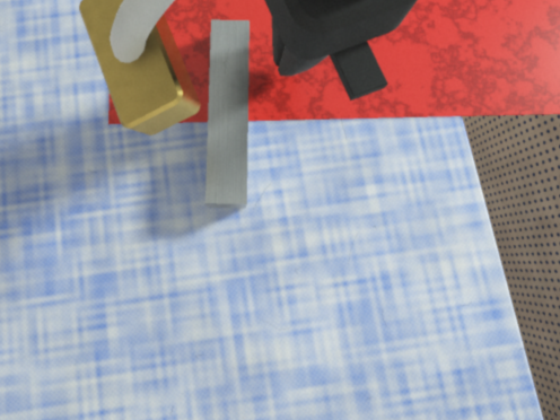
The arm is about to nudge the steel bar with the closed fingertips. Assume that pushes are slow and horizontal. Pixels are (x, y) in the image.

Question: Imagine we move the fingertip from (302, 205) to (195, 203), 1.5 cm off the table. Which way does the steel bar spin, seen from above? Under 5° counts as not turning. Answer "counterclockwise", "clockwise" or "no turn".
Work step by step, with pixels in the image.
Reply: In the image, it goes mostly left.
The center of mass is at (228, 113).
The push's line passes below the center of mass.
Pushing left, below the center of mass, turns it clockwise.
Answer: clockwise
